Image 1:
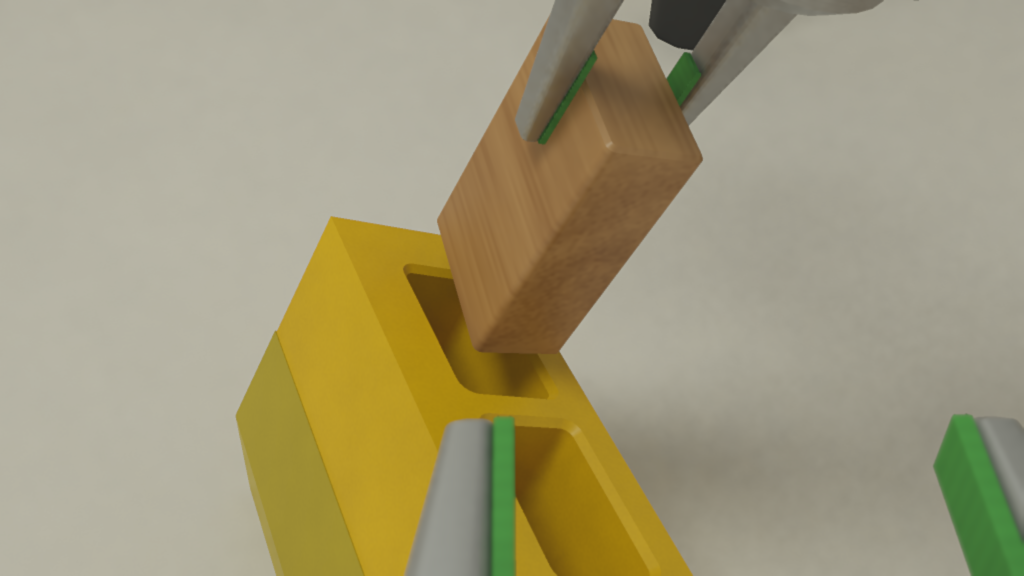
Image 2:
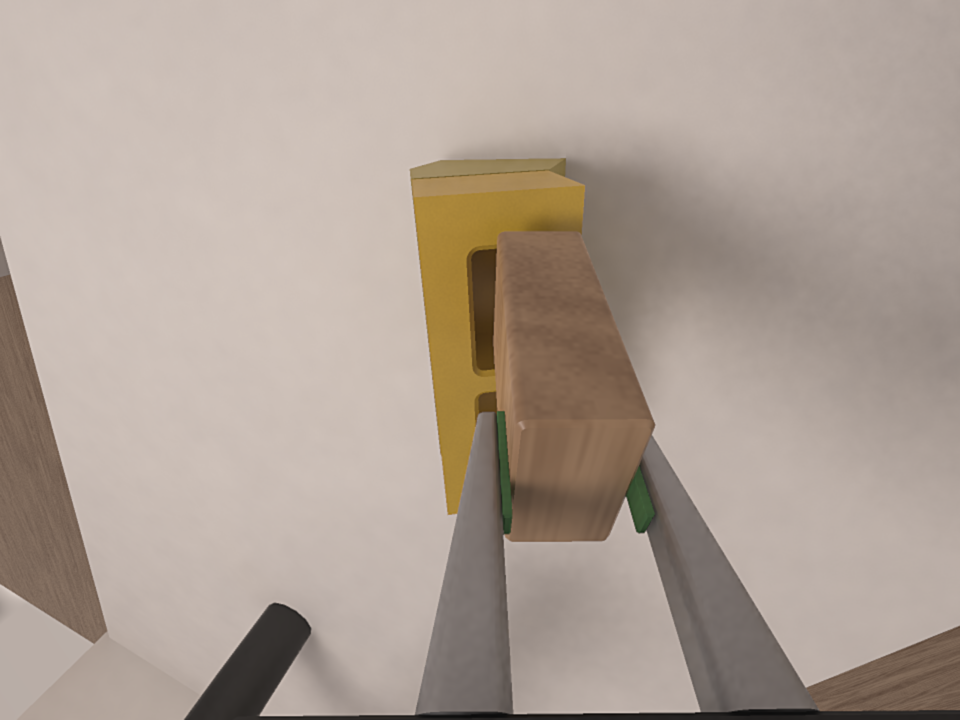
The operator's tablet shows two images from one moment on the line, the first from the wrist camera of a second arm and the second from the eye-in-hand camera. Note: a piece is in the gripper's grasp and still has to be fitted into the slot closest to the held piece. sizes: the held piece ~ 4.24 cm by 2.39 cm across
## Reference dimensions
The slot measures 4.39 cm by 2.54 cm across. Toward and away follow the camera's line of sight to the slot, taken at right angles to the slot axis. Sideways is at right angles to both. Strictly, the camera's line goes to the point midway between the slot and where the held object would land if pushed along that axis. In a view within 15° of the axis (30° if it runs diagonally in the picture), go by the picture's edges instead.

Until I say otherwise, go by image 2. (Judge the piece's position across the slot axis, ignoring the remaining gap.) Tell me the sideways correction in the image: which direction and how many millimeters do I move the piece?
Left, 9.2 mm
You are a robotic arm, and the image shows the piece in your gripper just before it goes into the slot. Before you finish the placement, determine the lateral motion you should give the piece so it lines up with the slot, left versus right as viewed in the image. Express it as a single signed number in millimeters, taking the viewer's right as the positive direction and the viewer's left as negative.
-9.2 mm
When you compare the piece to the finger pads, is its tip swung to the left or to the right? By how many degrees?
0.0°
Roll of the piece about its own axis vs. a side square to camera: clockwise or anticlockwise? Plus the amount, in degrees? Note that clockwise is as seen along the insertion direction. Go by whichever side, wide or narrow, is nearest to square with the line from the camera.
Clockwise, 13.6°
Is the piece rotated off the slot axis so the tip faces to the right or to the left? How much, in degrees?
Right, 13.1°
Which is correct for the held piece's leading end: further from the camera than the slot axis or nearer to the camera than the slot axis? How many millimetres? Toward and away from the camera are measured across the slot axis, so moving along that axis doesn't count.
Nearer, 5.5 mm
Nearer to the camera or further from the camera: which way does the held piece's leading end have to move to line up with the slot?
Further
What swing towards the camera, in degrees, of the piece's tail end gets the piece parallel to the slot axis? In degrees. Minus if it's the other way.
7.5
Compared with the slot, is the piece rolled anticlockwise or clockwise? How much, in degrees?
Clockwise, 1.7°
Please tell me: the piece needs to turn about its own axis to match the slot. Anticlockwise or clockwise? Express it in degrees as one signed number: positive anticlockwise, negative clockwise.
1.7
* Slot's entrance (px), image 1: (479, 329)
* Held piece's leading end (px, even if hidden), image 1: (495, 285)
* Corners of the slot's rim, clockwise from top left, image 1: (406, 266), (489, 278), (555, 395), (467, 387)
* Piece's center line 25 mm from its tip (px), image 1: (536, 221)
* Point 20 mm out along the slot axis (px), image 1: (515, 266)
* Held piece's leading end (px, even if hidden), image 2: (533, 293)
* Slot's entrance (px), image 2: (512, 313)
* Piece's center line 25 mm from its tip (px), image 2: (542, 344)
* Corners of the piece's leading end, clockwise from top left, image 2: (500, 233), (578, 233), (559, 342), (496, 342)
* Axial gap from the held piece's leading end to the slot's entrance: 7.0 mm
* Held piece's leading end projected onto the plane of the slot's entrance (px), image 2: (527, 285)
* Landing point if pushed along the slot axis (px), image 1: (483, 306)
